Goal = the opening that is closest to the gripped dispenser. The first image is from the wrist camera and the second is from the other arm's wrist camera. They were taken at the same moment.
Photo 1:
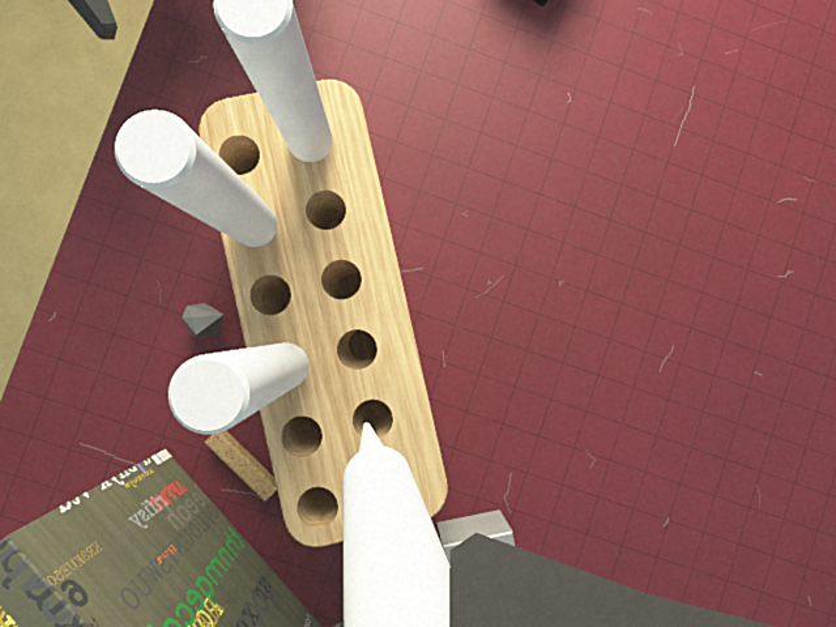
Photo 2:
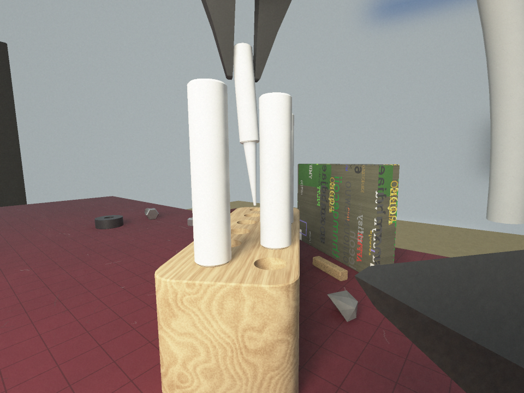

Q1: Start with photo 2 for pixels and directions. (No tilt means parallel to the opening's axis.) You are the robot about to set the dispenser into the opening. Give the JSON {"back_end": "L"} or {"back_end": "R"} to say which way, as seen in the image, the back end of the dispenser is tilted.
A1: {"back_end": "L"}
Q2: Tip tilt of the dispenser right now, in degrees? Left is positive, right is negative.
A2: -4°
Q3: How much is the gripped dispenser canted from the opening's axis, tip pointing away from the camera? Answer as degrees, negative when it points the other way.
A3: -5
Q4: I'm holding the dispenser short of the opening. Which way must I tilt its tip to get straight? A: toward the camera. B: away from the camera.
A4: B
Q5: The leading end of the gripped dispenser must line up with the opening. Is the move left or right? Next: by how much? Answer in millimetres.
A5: 2.0 mm left
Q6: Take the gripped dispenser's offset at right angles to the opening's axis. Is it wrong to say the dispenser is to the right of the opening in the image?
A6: No
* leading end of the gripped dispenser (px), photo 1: (366, 425)
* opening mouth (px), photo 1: (372, 419)
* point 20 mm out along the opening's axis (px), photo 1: (370, 430)
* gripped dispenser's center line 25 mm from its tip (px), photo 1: (370, 446)
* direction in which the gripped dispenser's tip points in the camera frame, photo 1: [-0.15, -0.02, 0.99]
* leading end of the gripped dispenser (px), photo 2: (255, 205)
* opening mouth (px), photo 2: (252, 215)
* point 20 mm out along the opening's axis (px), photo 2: (252, 192)
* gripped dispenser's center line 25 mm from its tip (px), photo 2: (252, 176)
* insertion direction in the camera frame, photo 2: [0.01, 0.99, 0.13]
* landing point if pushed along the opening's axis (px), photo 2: (255, 215)
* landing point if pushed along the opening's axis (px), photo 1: (367, 421)
